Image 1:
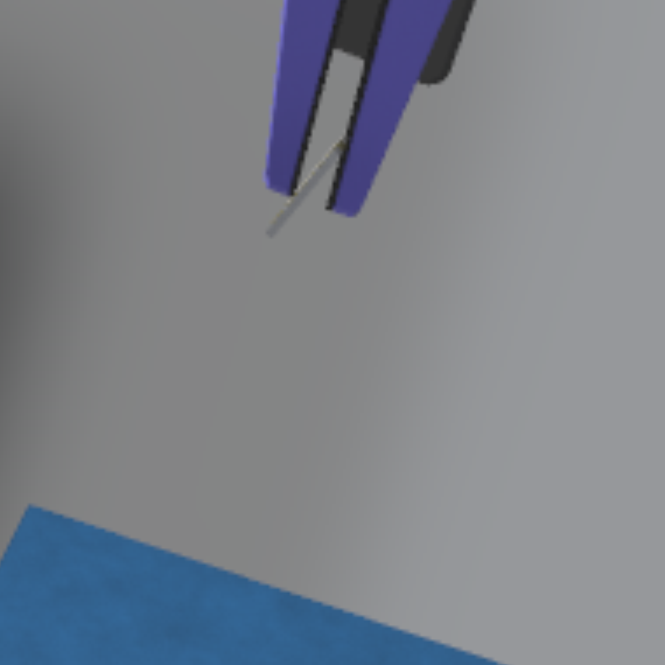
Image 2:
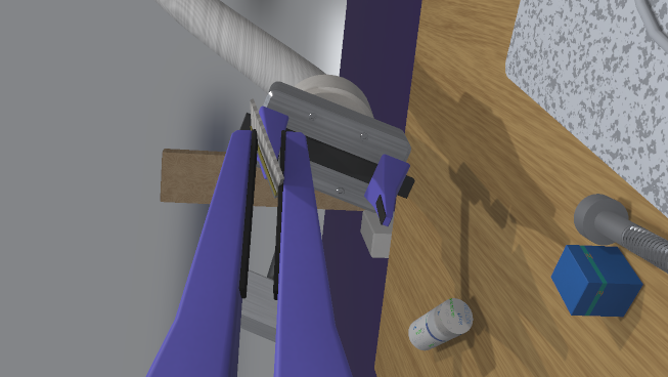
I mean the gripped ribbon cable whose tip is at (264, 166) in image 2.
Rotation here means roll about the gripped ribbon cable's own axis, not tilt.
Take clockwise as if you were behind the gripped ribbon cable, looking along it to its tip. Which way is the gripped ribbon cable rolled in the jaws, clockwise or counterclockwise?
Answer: Counterclockwise

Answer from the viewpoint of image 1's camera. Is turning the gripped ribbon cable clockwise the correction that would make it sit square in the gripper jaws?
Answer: No
